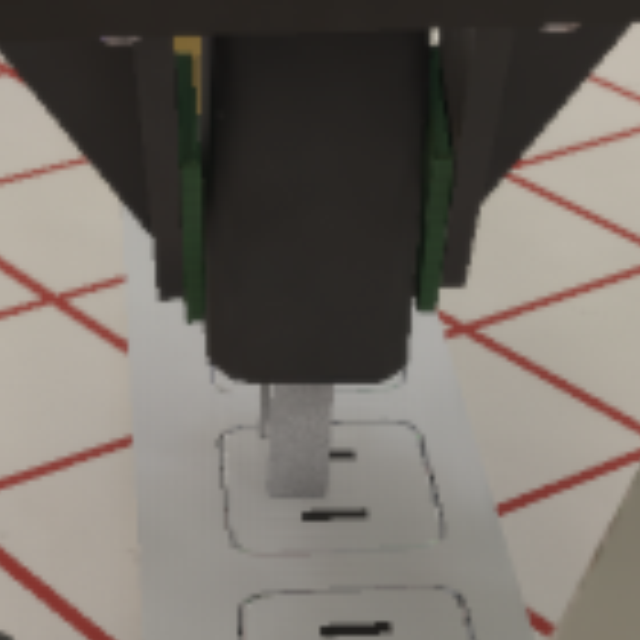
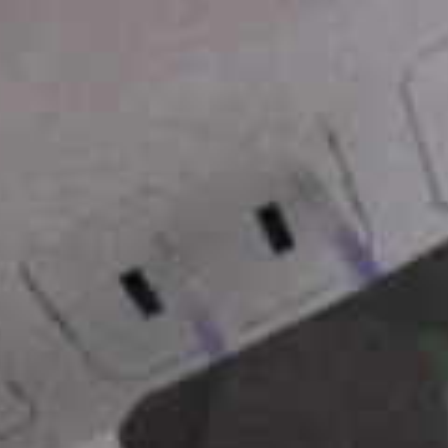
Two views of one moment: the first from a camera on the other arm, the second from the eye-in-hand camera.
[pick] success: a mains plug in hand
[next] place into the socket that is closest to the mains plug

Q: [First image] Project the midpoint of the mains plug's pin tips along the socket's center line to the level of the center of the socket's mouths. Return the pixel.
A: x=291, y=468
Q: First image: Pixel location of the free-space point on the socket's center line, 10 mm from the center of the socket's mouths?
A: x=329, y=400
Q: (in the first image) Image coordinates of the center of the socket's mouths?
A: x=329, y=484
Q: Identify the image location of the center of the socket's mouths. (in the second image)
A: x=209, y=262
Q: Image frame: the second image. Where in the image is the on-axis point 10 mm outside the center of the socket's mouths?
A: x=255, y=346
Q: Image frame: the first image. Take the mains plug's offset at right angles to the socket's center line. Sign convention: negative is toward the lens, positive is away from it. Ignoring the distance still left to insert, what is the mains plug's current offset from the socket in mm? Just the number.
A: 4
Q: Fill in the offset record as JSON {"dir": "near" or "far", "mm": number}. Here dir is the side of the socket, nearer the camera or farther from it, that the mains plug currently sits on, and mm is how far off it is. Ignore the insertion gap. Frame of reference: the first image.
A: {"dir": "far", "mm": 4}
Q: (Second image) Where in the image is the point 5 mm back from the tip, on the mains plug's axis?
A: x=262, y=261
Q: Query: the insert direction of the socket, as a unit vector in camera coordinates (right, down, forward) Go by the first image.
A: [-0.04, 0.83, 0.55]
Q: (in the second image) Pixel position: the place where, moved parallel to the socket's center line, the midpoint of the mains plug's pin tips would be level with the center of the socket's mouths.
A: x=236, y=217
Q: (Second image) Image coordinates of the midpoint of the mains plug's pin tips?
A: x=237, y=219
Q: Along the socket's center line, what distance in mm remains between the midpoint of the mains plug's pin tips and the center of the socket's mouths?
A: 0 mm
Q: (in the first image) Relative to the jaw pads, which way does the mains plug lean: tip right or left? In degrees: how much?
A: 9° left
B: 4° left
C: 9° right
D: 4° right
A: B
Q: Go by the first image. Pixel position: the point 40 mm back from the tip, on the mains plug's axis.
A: x=308, y=106
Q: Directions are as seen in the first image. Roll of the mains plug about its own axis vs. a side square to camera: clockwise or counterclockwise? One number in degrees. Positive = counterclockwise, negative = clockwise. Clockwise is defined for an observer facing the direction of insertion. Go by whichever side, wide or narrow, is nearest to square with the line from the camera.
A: 6
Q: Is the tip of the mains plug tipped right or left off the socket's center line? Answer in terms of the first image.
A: left
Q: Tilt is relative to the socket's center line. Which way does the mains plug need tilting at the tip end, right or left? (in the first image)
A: Right
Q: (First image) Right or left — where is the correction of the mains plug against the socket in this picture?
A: Right
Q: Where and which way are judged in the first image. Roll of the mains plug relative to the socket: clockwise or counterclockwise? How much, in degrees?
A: 0°
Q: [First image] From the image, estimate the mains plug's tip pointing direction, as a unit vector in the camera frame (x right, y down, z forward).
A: [-0.09, 0.83, 0.55]
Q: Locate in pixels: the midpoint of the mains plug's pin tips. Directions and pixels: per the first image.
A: x=291, y=465
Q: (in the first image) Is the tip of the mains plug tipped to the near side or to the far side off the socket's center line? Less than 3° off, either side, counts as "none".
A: none
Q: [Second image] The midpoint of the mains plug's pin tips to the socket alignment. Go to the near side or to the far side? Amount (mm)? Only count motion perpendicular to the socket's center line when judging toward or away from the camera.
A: far side, 4 mm
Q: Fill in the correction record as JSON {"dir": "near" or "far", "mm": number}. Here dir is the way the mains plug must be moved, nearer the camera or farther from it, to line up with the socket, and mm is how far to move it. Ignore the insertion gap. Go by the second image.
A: {"dir": "far", "mm": 4}
